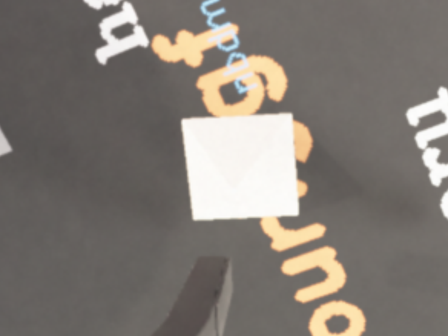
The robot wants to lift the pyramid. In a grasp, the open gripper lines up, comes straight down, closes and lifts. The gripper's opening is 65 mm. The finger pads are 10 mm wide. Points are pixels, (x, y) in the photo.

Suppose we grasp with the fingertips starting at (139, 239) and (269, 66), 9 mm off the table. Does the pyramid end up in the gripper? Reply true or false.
false
